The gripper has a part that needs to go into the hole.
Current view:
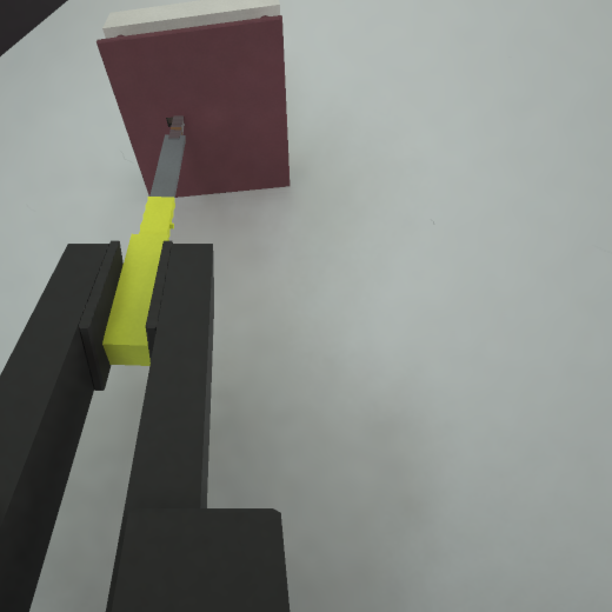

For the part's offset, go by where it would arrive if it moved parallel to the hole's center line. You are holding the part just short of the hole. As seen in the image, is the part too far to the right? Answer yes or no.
Yes
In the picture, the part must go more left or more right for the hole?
More left
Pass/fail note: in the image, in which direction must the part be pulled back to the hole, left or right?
Left
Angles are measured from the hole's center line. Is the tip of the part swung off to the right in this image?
Yes.
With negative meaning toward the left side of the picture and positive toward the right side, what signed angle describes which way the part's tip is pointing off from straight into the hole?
+2°
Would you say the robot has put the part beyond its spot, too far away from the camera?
No
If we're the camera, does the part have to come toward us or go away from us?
away from us
